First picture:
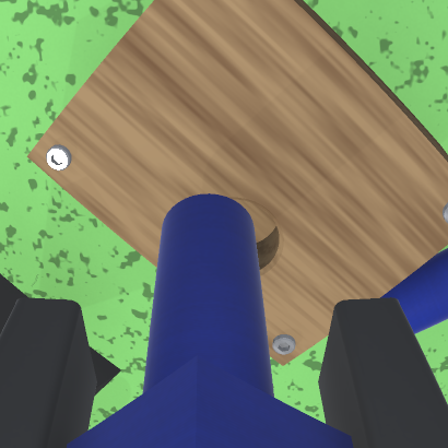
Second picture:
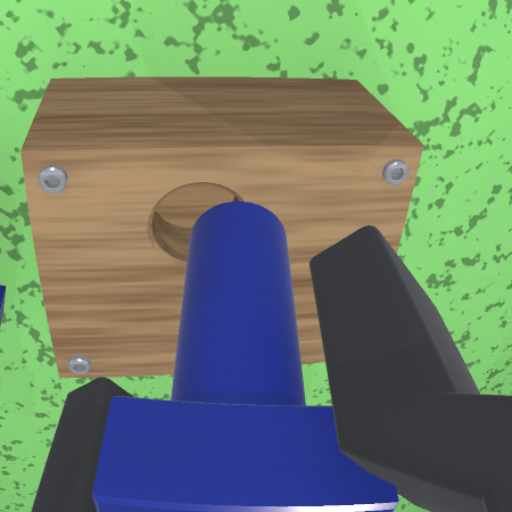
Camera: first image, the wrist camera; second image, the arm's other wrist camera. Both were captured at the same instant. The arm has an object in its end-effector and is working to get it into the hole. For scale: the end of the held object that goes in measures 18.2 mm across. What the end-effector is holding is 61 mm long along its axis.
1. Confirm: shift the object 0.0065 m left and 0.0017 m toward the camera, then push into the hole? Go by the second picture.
No. Tilt the object's rear end 9.3 deg right, pivoting on its leading end. Then make that move, and push it straight in.
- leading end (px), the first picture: [208, 233]
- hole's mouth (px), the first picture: [234, 241]
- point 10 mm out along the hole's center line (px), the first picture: [230, 267]
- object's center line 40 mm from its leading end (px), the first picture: [208, 401]
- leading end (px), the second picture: [238, 242]
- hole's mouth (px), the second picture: [199, 227]
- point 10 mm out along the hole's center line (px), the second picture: [205, 259]
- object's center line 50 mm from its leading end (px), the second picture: [237, 481]
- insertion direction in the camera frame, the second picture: [-0.17, -0.48, 0.86]
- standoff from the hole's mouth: 0.0052 m
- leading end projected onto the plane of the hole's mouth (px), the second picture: [233, 226]
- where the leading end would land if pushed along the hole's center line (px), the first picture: [211, 220]
